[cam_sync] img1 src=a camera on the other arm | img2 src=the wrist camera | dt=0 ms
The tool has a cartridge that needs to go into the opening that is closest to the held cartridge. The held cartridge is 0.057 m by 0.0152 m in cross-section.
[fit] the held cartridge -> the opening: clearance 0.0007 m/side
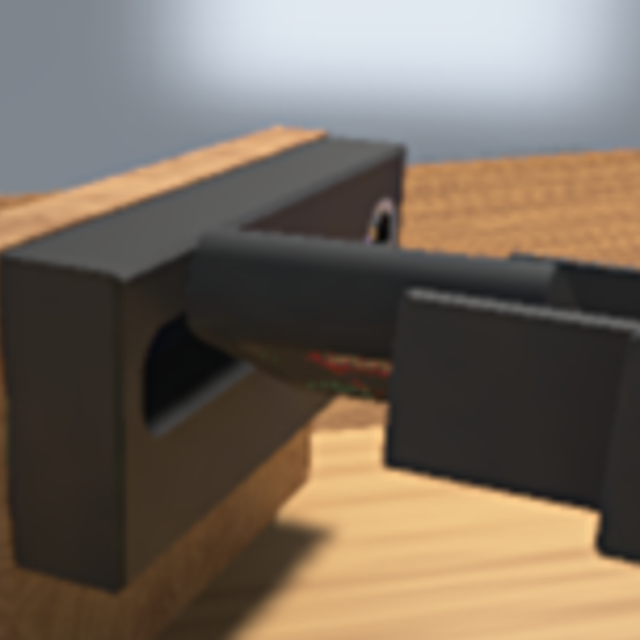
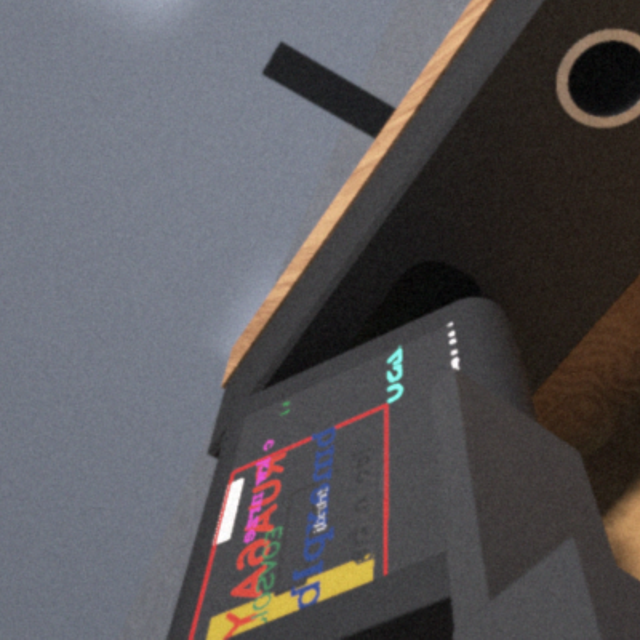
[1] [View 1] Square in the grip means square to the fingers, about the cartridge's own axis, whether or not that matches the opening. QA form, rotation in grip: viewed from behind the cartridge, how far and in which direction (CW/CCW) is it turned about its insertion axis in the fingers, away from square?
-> 21° CW
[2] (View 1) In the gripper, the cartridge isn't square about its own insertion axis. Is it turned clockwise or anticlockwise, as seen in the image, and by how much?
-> clockwise, 21°
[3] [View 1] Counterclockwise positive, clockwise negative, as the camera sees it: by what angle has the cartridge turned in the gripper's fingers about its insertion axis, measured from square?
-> -21°
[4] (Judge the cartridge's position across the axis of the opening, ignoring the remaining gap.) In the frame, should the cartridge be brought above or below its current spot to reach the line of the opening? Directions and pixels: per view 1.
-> Below
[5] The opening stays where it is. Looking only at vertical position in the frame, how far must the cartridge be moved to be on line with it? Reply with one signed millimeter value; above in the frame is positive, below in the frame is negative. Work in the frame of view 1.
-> -3.2 mm
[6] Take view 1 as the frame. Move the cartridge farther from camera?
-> No
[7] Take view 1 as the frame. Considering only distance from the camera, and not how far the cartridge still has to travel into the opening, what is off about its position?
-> It is too far from the camera
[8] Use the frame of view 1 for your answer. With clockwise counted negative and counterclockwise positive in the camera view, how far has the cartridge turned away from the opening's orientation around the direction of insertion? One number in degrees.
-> -29°
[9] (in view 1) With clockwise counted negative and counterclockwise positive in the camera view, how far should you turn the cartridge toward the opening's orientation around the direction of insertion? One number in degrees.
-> +29°
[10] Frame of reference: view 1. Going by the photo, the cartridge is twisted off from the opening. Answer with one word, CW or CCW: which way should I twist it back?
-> CCW
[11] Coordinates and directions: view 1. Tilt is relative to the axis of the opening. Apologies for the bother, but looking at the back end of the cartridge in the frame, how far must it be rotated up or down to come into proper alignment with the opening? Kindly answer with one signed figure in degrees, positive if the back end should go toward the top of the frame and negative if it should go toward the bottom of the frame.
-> -2°
